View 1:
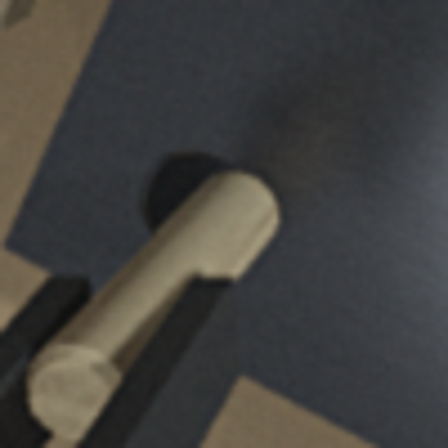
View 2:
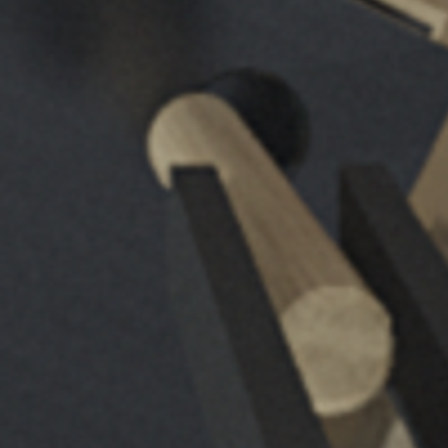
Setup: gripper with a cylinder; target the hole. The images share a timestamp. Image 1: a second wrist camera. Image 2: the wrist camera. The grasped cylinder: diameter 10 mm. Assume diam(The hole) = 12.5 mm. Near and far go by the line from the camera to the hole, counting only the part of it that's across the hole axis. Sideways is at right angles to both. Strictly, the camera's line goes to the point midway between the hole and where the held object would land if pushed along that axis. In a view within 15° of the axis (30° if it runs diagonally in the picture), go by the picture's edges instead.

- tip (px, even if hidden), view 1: x=239, y=208
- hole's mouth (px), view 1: x=195, y=205
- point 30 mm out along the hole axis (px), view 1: x=76, y=320
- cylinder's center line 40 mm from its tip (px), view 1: x=88, y=378
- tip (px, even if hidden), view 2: x=194, y=139
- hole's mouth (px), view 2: x=245, y=135
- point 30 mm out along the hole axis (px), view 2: x=350, y=276
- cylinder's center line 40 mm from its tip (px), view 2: x=323, y=333
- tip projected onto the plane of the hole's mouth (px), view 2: x=193, y=138
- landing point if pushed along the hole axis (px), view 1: x=240, y=207
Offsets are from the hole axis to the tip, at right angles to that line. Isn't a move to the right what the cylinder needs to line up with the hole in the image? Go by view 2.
Yes
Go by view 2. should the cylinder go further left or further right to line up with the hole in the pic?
further right
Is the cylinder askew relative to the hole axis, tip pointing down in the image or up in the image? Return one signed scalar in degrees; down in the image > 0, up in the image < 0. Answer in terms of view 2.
1
